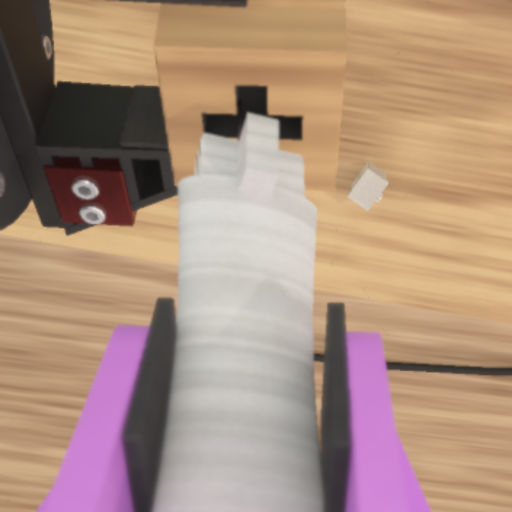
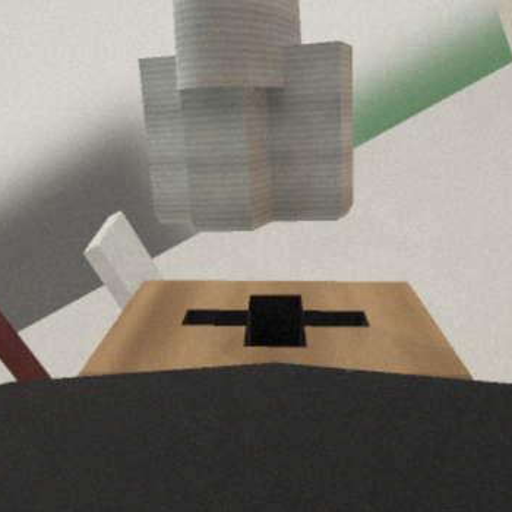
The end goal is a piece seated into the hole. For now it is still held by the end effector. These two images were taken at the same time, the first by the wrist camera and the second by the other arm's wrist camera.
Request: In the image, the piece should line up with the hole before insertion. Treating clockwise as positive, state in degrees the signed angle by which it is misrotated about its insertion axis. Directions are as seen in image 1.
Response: +16°
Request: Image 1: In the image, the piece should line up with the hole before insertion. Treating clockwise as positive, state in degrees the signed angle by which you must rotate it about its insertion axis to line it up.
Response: -16°
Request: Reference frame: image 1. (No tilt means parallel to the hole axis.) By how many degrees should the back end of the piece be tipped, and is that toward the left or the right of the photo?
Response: 2°, toward the left.
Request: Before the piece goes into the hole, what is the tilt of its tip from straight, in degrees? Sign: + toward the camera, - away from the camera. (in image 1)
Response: -3°
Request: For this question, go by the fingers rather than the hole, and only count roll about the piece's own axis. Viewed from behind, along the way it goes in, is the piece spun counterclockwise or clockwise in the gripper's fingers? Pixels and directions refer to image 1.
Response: clockwise
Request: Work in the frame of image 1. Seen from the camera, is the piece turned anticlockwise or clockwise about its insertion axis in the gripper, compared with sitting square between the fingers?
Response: Clockwise
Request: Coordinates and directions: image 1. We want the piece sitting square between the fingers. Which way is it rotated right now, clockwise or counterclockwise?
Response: Right now it's rotated clockwise, by 16°.
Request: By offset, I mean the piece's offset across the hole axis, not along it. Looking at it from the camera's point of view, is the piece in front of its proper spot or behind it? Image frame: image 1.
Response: front
